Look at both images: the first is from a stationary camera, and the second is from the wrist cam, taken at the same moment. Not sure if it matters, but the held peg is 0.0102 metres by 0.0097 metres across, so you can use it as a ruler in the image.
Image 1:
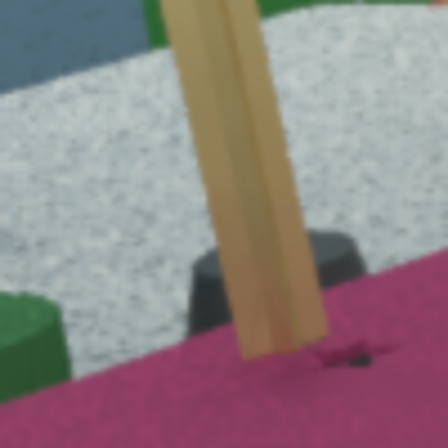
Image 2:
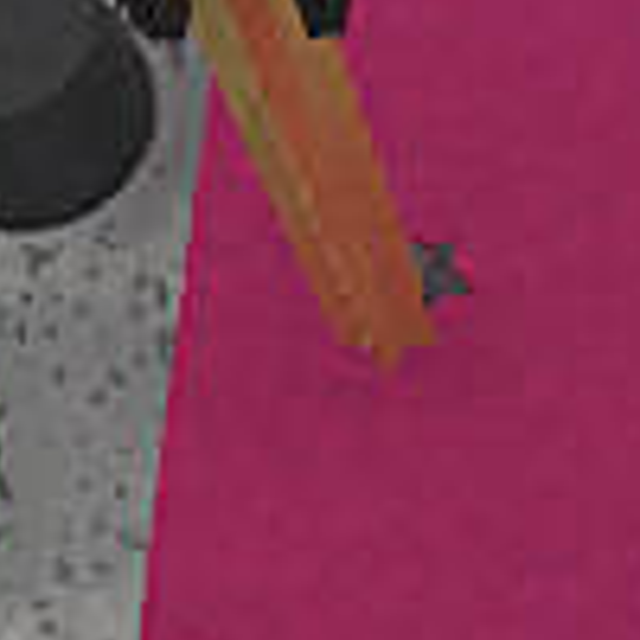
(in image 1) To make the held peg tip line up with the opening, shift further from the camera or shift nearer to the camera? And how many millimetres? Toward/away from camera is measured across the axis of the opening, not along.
Further, 1.9 mm
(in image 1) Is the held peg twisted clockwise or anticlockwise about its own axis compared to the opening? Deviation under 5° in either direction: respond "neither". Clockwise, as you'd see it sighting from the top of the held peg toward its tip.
neither
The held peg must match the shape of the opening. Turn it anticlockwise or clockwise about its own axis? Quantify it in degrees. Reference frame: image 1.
Clockwise, 1°
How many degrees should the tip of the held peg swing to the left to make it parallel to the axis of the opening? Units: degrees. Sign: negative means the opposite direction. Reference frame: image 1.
3
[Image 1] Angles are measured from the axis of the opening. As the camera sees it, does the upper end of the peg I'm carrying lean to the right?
No
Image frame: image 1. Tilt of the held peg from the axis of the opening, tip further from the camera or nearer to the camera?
Nearer
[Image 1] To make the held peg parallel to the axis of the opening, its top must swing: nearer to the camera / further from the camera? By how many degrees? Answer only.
Nearer, 4°
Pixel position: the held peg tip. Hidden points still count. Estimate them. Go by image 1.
[282, 347]
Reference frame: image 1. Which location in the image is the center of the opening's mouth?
[350, 356]
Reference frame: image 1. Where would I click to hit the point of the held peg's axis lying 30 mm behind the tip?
[223, 88]
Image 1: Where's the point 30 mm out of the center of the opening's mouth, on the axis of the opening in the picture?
[310, 102]
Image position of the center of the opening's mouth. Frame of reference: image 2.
[422, 272]
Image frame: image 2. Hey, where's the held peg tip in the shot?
[388, 326]
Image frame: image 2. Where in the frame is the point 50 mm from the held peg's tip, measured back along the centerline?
[297, 97]
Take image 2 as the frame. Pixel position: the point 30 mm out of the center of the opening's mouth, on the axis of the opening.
[409, 143]
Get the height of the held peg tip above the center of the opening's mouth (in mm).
2.9 mm
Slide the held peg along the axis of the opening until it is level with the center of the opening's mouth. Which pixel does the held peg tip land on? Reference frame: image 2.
[390, 337]
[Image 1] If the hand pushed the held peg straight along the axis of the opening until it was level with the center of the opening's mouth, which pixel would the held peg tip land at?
[286, 371]
